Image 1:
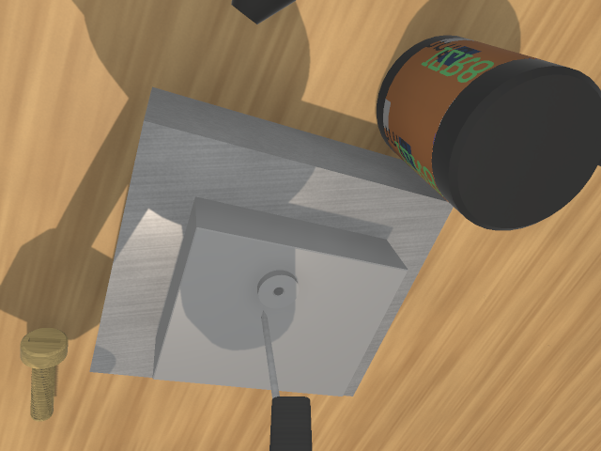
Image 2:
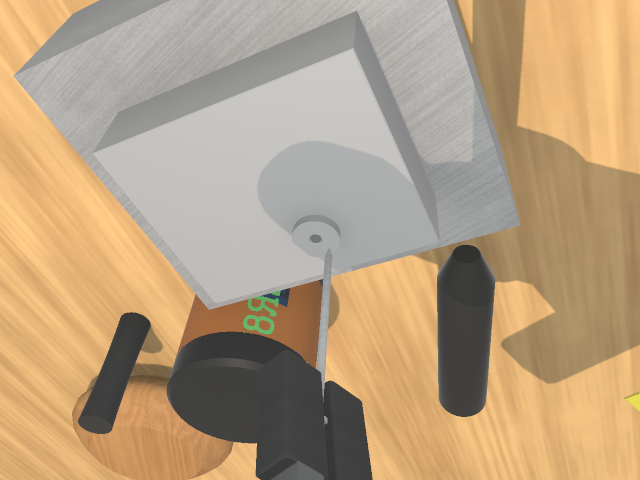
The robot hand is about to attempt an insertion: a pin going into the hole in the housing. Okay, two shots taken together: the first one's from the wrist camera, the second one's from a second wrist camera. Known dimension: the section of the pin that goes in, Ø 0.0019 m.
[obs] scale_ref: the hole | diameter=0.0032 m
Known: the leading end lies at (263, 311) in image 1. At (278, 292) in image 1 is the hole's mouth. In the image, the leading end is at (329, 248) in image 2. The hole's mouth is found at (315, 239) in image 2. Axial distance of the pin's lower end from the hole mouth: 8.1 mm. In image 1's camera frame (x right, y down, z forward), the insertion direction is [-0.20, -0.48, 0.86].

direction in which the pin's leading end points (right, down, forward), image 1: [-0.16, -0.49, 0.86]
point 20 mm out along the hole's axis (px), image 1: (290, 333)
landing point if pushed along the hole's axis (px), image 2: (331, 228)
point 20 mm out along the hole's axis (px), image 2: (308, 292)
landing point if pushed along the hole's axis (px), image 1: (259, 295)
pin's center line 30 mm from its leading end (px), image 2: (323, 335)
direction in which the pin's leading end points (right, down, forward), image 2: [0.06, -0.64, 0.77]

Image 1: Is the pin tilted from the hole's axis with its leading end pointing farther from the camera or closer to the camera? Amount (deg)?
0°

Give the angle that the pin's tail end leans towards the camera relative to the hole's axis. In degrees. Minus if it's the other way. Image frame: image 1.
0

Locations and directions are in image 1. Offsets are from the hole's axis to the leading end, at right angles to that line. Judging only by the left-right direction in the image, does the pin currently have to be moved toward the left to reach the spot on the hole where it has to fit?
No

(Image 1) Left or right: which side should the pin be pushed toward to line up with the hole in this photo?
right
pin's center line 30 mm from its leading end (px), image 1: (274, 388)
